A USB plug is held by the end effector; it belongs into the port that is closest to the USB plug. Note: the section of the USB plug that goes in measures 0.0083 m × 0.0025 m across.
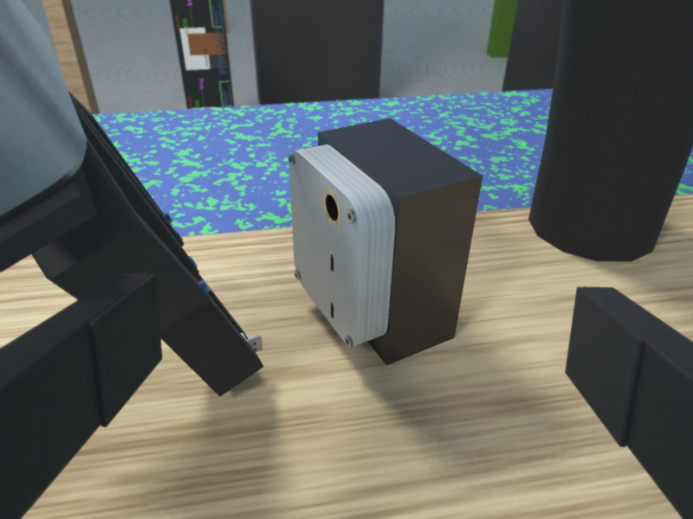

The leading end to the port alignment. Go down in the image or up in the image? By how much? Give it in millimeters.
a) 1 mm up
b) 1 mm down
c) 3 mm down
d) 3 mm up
d
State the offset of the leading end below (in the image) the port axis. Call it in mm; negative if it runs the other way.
3
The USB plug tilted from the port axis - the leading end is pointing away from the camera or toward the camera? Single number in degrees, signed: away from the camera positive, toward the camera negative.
0.0
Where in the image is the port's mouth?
[332, 310]
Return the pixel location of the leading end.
[261, 342]
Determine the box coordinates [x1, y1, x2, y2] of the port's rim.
[330, 302, 333, 318]
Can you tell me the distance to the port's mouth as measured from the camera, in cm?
25.2 cm
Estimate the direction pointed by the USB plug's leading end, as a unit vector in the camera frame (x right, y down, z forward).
[0.88, -0.27, 0.39]
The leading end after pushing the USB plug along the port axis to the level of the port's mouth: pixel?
[332, 317]
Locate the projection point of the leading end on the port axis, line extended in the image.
[260, 335]
